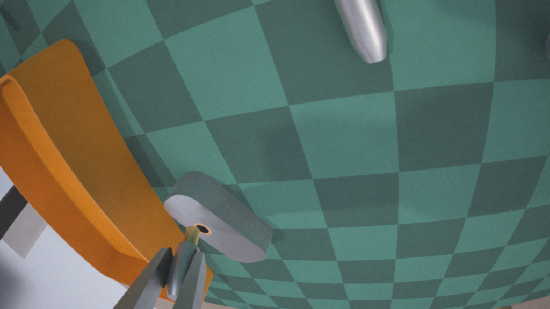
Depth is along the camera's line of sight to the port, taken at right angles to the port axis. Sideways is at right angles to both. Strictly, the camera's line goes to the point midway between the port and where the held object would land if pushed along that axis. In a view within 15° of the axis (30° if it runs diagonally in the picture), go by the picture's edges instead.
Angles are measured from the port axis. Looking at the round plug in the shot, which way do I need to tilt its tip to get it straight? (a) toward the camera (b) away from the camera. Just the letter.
a

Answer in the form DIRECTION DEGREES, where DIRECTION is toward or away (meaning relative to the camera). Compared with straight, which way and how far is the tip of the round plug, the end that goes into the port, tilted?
away 11

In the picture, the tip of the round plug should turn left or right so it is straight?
right

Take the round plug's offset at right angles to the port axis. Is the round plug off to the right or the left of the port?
It's off to the left.

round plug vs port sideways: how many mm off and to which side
4.6 mm, left

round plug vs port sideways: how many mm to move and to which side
4.6 mm, right

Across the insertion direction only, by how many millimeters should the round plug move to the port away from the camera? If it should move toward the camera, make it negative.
+10.2 mm

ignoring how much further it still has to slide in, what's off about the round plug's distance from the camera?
it's too close
